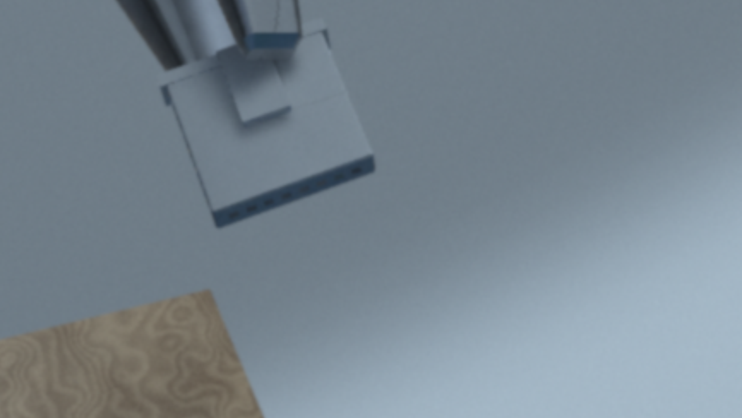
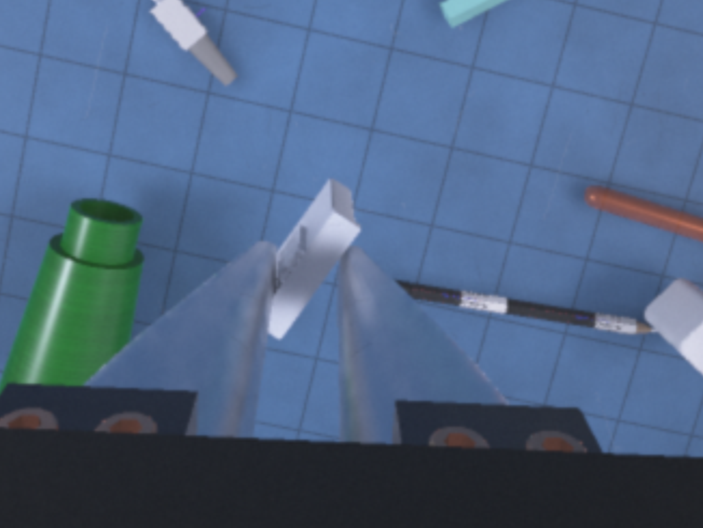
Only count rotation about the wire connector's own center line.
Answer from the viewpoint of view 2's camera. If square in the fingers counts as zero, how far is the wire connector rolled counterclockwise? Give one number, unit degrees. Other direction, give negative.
-31
